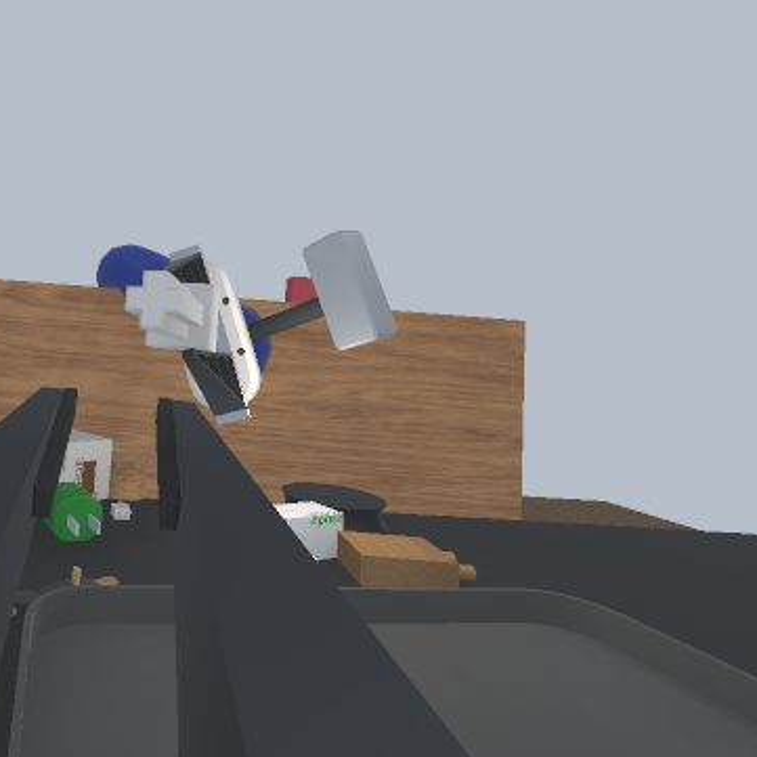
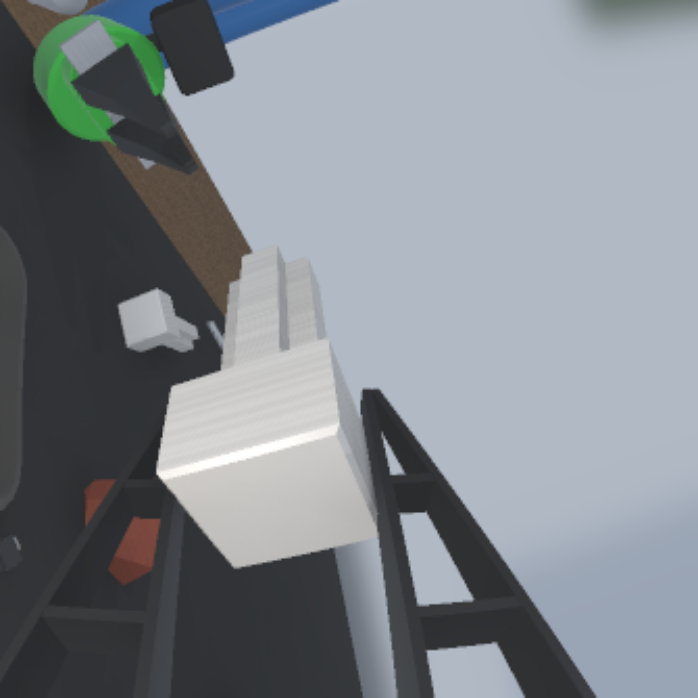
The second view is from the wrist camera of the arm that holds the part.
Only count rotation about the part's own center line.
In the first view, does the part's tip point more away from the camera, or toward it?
Toward
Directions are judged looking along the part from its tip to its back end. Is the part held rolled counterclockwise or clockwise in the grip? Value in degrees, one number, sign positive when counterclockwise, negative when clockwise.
-20
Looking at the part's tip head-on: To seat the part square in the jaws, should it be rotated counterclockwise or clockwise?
Counterclockwise
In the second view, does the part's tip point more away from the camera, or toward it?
Away
